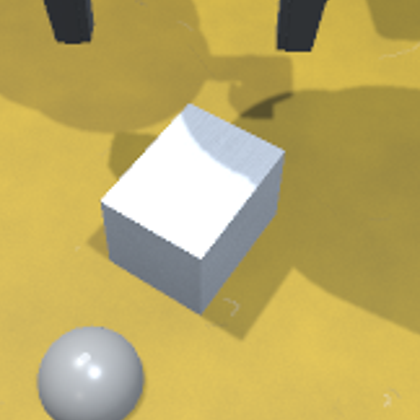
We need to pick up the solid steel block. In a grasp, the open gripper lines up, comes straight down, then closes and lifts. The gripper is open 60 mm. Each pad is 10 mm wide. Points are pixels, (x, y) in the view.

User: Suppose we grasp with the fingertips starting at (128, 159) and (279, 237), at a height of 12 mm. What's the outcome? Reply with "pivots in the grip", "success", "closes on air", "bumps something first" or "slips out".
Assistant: success
